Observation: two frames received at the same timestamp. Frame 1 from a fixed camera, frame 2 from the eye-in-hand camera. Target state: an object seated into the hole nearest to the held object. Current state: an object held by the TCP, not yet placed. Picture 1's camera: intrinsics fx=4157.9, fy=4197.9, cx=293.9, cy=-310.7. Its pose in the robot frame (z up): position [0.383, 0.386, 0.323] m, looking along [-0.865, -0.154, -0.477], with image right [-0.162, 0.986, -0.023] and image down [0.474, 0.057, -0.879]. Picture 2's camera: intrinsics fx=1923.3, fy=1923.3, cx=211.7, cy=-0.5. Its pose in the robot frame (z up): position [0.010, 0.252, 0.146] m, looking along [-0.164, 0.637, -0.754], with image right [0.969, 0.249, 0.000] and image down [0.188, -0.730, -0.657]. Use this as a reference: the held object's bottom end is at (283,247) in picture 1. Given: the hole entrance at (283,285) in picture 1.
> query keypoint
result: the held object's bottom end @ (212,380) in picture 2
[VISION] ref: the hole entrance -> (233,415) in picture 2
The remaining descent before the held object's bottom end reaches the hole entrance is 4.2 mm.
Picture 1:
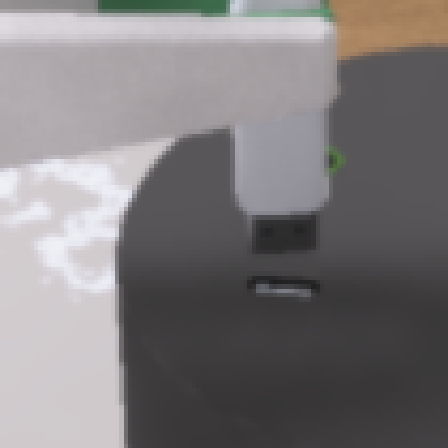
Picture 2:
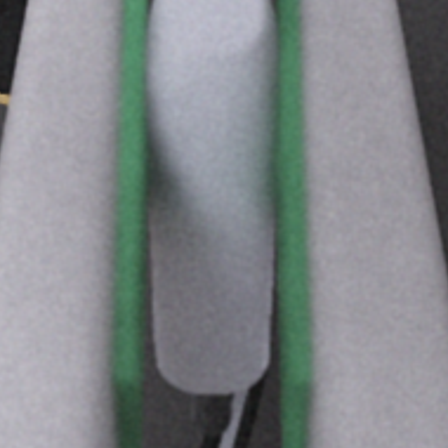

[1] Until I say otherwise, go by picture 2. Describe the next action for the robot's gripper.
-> Roll the object 14.4° clockwise, as seen from its top. Shift the object 1.4 mm to the right. Then guide it straight in.
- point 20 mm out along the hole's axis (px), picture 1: (279,142)
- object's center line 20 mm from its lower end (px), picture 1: (279,104)
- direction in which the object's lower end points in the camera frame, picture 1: [0.02, 0.88, 0.48]
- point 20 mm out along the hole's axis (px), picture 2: (236,246)
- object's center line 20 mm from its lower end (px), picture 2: (212,202)
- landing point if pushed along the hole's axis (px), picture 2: (212,412)
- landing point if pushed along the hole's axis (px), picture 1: (284,277)
